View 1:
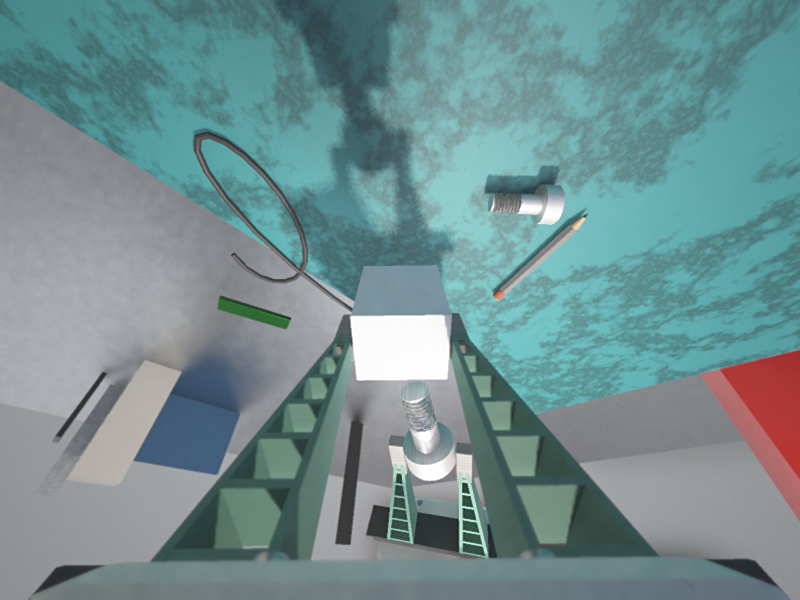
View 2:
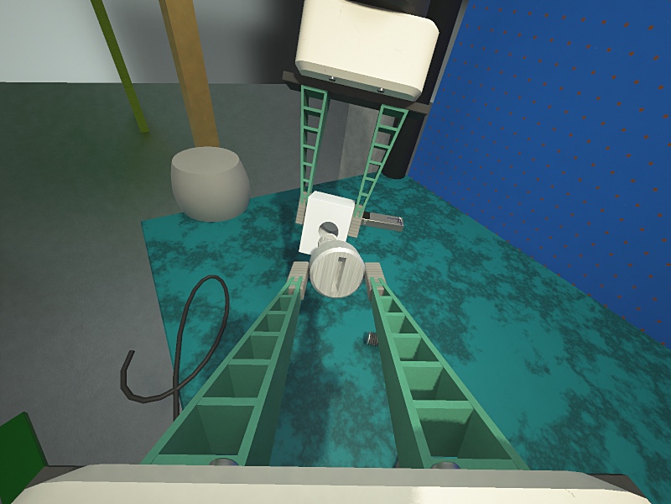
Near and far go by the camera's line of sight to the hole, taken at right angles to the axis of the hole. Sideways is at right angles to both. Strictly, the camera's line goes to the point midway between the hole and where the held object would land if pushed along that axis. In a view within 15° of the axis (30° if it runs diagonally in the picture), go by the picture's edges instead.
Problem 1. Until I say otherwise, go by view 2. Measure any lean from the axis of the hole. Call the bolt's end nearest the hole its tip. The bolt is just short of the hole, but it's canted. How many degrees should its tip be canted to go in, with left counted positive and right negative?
-12°
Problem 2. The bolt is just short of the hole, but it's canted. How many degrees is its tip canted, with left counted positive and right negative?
+12°
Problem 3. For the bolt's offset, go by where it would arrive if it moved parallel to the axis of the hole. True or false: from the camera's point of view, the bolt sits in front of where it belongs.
True
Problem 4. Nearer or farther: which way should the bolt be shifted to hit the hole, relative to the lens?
Farther
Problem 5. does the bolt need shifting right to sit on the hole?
no
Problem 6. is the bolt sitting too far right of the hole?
yes
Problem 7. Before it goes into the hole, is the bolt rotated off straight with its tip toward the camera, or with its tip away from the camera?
It's rotated with its tip away from the camera.
